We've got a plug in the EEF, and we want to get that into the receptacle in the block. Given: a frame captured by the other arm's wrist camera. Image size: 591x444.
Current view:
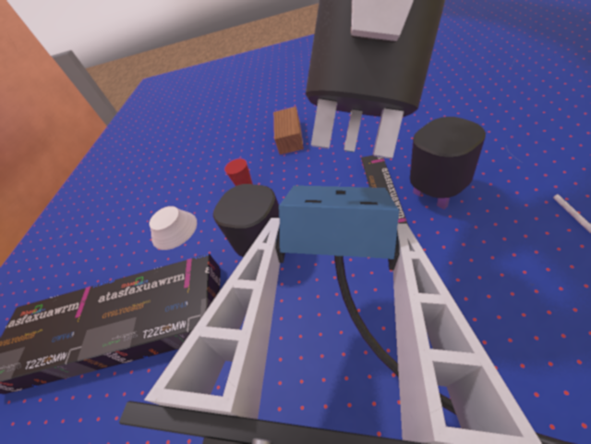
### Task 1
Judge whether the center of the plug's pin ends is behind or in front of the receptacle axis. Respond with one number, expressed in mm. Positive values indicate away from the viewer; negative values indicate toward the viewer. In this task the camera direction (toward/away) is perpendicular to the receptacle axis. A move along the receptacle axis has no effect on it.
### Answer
-7.3
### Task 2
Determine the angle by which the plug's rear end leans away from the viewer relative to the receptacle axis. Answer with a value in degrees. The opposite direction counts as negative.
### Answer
5.1
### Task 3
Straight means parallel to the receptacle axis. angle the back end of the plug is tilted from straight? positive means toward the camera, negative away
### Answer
-5.1°
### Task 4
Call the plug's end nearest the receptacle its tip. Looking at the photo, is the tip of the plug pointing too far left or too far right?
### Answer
It's pointing too far left.
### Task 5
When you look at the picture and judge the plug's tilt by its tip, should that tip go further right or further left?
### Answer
The tip should go further right.
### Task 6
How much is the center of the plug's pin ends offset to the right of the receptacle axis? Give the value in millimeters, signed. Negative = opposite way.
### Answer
2.6
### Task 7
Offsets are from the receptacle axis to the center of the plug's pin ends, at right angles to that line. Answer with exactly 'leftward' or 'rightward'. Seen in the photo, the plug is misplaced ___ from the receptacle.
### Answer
rightward
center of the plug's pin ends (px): [349, 151]
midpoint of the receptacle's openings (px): [340, 196]
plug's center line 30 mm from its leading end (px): [366, 66]
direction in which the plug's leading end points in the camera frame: [-0.15, 0.95, 0.27]
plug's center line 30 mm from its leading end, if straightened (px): [354, 64]
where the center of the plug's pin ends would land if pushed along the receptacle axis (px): [346, 201]
